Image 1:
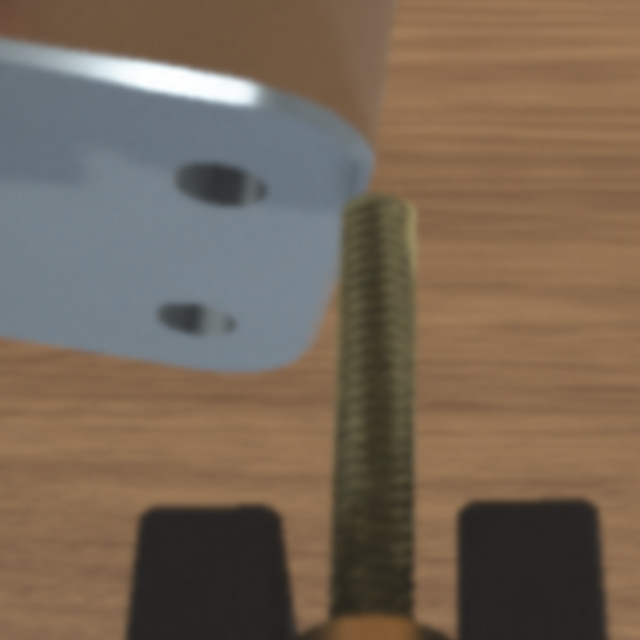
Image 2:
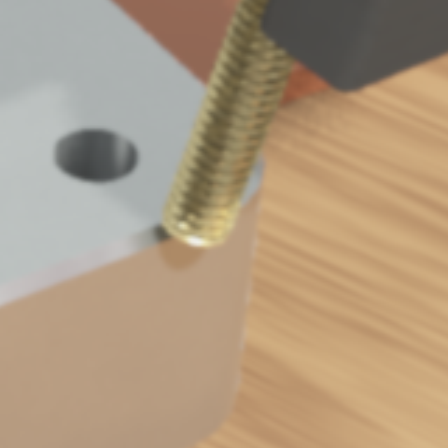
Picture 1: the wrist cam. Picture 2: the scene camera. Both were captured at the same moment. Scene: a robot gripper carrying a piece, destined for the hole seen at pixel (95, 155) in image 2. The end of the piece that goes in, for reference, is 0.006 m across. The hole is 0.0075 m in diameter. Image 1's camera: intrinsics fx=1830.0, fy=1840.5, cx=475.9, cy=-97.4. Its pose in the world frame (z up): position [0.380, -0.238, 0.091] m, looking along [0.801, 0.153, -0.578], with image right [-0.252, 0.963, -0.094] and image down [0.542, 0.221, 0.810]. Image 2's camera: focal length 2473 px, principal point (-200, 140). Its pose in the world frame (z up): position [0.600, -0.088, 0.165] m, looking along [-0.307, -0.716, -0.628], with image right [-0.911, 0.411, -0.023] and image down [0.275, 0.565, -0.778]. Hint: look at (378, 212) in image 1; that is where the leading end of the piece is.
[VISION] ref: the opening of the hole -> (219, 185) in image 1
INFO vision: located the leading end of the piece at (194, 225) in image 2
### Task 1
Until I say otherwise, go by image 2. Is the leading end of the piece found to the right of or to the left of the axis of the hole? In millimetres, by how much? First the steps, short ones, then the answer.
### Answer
Tip at (194, 225), hole at (95, 155)
Gap along the axis ≈ 0.7 mm
Pushed straight in, it lands at (194, 231)
Its miss has a component of 104.5 px right
Scale that way ≈ 11.85 px/mm
Offset = 104.5 / 11.85 = 8.8 mm
Final answer: right, 8.8 mm
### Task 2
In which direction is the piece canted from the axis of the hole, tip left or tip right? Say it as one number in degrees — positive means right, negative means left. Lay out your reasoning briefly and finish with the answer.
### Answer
Tip at (194, 225)
10 mm back along its center line: (229, 131)
If it were straight, that would be at (204, 131)
The difference has a component of 25.3 px right
At about 12.53 px/mm, that's 25.3 / 12.53 = 2.0 mm
Its rear end leans asin(2.0 / 10) = 12° that way, so its tip points left
Final answer: -12
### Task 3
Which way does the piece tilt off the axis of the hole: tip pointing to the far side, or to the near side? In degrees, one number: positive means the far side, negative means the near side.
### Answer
-3
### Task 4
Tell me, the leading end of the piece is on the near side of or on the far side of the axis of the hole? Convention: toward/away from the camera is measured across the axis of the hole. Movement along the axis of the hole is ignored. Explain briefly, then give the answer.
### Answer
Image 2: tip at (194, 225), hole at (95, 155)
Image 1: tip at (378, 212), hole at (219, 185)
Let g be the gap along the axis, d the offset away from image 2's camera, and s the offset to the right in image 2
s ≈ 8.8 mm
In image 2 it looks -5.2 mm out along the axis: 0.78 g + 0.63 d - 0.02 s = -5.2
In image 1 it looks -0.1 mm out along the axis: 0.9 g - 0.26 d - 0.35 s = -0.1
Solving: g = 0.7 mm, d = -8.9 mm
Final answer: near side
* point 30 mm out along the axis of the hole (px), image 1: (142, 580)
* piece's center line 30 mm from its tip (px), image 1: (372, 586)
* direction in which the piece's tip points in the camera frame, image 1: [-0.02, -0.70, 0.71]
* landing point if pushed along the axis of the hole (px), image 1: (379, 203)
